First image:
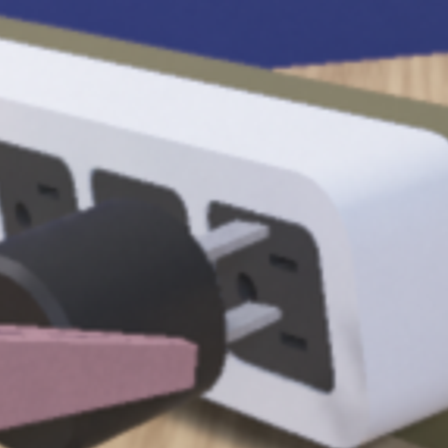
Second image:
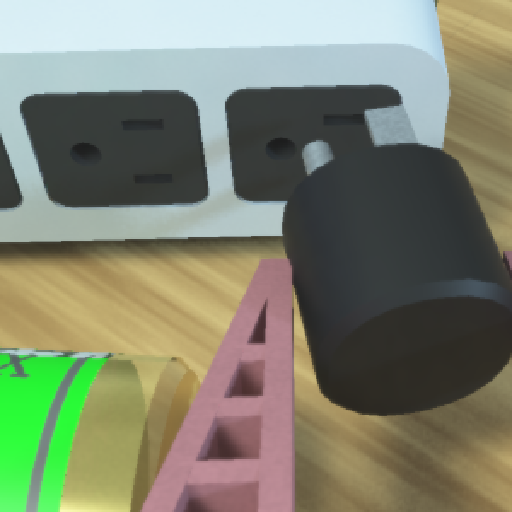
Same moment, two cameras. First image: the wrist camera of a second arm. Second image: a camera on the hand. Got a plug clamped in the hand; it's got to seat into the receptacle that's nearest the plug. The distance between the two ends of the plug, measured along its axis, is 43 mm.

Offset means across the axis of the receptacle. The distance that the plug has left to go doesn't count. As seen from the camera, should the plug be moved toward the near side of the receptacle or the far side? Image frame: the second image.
far
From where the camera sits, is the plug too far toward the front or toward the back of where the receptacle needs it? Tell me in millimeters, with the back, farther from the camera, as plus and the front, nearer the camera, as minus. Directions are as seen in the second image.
-9 mm
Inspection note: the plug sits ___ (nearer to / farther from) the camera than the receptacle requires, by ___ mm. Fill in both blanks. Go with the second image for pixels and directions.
Nearer to, 9 mm
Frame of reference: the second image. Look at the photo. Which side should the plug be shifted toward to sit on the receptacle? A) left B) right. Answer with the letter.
A
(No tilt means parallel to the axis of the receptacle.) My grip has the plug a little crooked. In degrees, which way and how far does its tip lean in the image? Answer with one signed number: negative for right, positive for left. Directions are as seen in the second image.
10°
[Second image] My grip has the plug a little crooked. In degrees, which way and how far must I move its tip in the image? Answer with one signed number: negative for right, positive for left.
-10°
